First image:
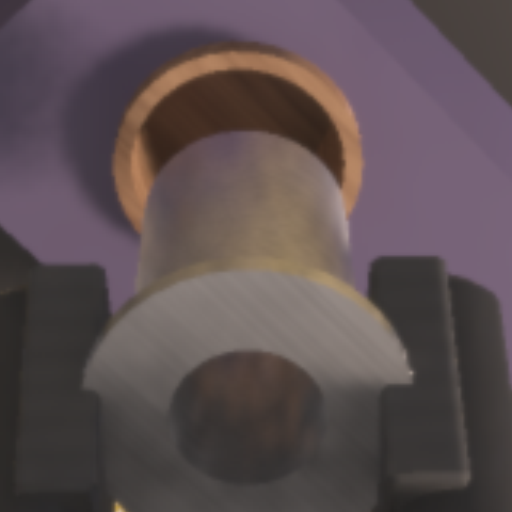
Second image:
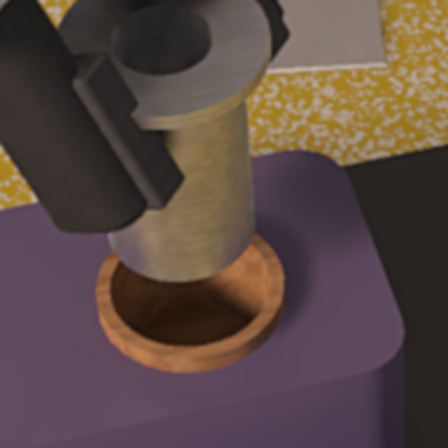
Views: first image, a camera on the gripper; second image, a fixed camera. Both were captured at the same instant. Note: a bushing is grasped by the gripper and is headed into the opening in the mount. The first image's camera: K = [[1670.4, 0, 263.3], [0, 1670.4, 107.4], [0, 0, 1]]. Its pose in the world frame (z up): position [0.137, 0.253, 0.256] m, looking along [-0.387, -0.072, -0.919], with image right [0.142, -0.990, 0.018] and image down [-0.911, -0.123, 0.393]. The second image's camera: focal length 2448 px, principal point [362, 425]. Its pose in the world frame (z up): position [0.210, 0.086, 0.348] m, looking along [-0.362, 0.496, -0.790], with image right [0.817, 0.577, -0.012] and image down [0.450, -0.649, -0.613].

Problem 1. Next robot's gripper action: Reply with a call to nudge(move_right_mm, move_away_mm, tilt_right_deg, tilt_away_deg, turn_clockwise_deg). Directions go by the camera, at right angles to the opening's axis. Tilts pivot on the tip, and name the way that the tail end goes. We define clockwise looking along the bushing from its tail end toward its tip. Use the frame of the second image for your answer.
nudge(0.3, 0.4, 0, 0, 0)
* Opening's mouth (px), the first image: [238, 167]
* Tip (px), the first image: [244, 223]
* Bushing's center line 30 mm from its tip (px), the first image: [247, 404]
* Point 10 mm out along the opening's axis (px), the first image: [238, 213]
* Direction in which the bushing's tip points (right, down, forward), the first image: [-0.02, -0.39, 0.92]
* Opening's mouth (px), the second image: [190, 285]
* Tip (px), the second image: [181, 226]
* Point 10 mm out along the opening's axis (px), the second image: [184, 233]
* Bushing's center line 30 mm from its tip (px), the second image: [163, 51]
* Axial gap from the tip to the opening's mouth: 12 mm
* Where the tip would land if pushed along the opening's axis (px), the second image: [187, 287]
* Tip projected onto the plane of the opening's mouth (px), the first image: [243, 168]
